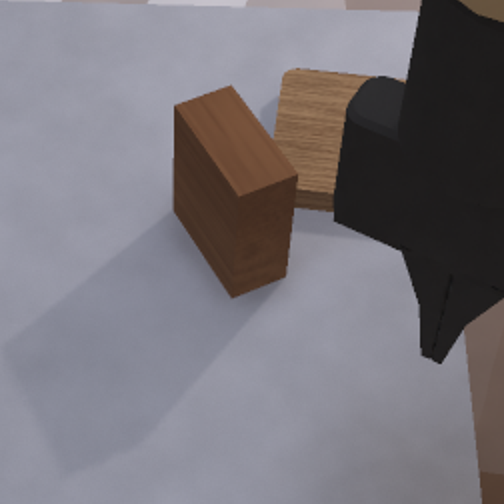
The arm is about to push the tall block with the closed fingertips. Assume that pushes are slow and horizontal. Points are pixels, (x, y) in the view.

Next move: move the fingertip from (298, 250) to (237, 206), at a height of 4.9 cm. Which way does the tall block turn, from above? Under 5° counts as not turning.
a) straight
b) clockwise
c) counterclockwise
b
